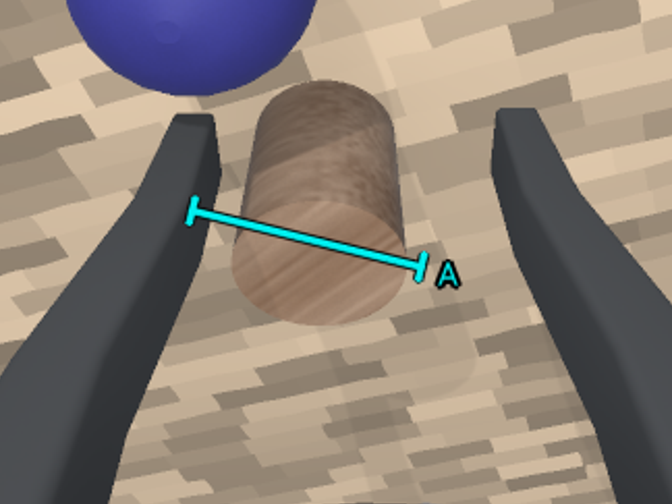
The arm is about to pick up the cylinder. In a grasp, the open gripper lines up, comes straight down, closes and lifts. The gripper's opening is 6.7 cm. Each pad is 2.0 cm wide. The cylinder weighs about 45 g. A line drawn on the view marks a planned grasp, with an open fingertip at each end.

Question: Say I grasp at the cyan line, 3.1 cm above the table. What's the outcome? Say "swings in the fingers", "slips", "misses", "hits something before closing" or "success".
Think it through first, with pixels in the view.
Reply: Open fingertips: [192, 210] and [421, 267]
Way in: clear.
The fingers overlap it by 2.0 cm from their tips.
Width at the pads: 4.2 cm
Once gripped, the pads press on it about 10° from head-on.
Weight: about 45 g
Center of mass: [322, 195], 1.3 cm horizontally from the middle of where it's gripped
The pads can hold that.
Answer: success
